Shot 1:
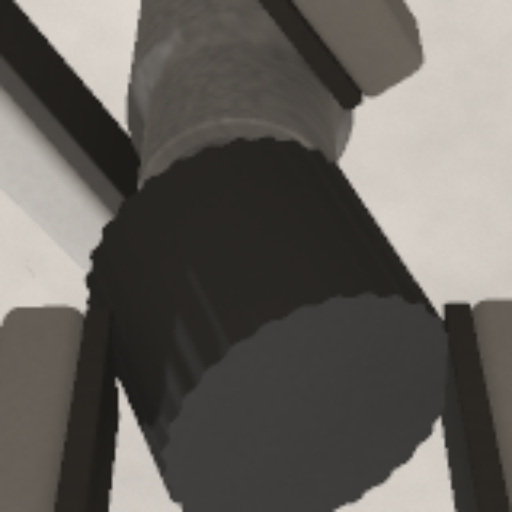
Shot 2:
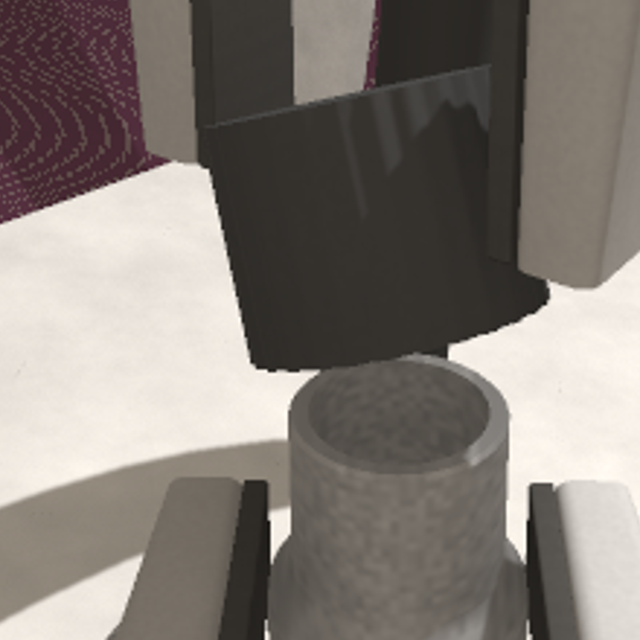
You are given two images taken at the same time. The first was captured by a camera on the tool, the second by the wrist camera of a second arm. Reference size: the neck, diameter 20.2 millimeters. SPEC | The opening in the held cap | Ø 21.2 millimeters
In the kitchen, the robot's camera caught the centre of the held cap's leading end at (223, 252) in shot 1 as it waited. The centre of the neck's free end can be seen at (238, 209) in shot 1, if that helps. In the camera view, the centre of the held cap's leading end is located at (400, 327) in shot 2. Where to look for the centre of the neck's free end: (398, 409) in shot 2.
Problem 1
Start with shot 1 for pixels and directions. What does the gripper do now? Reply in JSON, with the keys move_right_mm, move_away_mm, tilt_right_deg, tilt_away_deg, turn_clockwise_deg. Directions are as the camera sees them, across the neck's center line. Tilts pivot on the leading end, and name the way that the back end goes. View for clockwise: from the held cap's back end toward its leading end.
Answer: {"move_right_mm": 1.3, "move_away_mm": 1.5, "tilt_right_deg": -22, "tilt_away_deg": -9, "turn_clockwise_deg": 0}
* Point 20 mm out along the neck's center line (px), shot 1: (235, 335)
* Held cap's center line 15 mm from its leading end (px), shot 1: (286, 368)
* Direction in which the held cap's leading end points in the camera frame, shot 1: [-0.38, -0.49, 0.79]
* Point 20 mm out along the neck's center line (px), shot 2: (400, 211)
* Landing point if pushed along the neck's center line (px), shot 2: (400, 422)
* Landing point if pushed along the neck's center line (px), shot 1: (225, 195)
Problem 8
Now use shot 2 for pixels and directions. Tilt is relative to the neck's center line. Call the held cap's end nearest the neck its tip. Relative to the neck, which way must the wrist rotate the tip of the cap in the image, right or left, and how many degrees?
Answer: Left, 13 degrees
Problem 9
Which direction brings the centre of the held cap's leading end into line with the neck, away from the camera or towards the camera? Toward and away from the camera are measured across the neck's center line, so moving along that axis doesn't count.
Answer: Away
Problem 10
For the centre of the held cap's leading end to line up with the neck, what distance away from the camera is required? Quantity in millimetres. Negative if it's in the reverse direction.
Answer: +2.0
